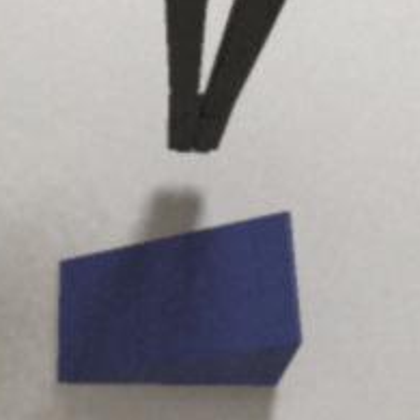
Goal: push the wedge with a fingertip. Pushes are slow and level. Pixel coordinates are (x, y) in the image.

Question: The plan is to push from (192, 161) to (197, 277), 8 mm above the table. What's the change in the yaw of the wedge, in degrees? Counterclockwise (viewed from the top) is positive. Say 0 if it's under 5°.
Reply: 0
